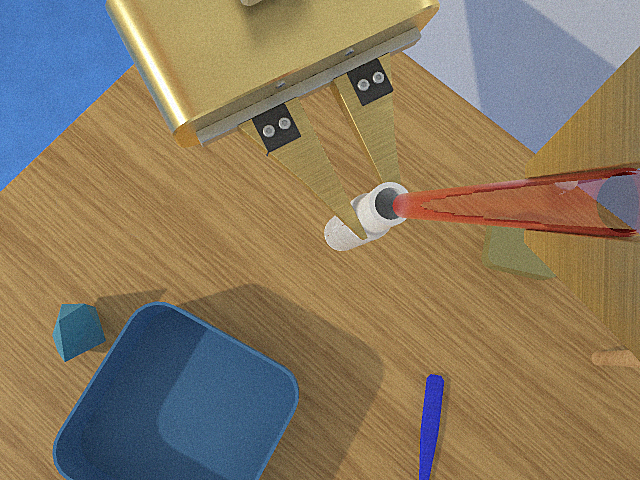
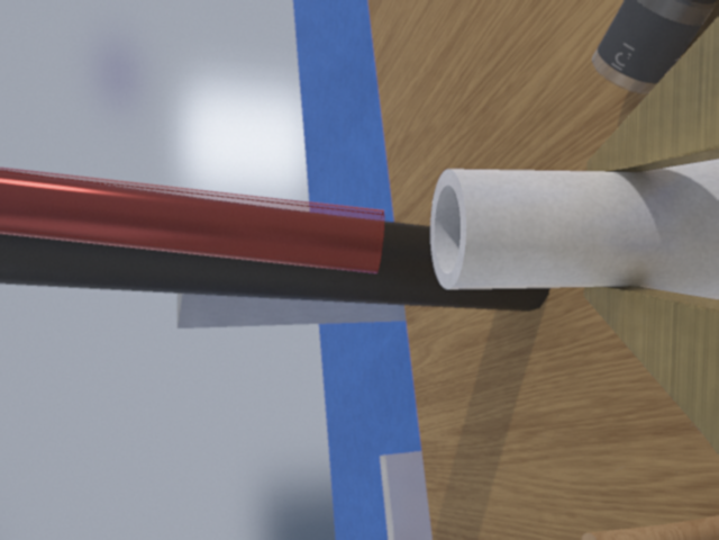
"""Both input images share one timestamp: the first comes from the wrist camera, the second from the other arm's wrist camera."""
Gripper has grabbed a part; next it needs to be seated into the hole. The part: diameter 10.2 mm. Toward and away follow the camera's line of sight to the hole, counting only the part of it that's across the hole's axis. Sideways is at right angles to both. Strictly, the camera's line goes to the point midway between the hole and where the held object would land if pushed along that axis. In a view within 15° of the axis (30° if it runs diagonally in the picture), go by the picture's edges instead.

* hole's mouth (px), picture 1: (390, 203)
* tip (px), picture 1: (404, 205)
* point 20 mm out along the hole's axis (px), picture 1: (403, 195)
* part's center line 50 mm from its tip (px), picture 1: (440, 205)
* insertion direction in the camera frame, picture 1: [-0.12, 0.08, 0.99]
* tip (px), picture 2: (379, 241)
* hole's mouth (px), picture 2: (446, 229)
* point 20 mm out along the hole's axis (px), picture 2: (319, 229)
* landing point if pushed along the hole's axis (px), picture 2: (440, 241)
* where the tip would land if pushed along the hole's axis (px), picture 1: (398, 209)
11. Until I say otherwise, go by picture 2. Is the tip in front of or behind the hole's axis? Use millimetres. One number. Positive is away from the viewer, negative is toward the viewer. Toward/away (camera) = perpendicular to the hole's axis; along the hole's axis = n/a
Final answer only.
+3.6
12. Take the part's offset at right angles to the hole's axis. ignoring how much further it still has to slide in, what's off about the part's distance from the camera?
it's too far
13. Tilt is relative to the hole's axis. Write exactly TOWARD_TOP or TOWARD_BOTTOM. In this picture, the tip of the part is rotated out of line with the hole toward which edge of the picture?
TOWARD_BOTTOM
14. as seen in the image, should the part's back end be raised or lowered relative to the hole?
it should be lowered.
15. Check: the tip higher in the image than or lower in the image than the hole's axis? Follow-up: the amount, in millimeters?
lower, 1.9 mm
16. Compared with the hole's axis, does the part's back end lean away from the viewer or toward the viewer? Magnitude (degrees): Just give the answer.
away, 6°
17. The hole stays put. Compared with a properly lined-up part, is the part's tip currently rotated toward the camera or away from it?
The tip is rotated 6° toward the camera.
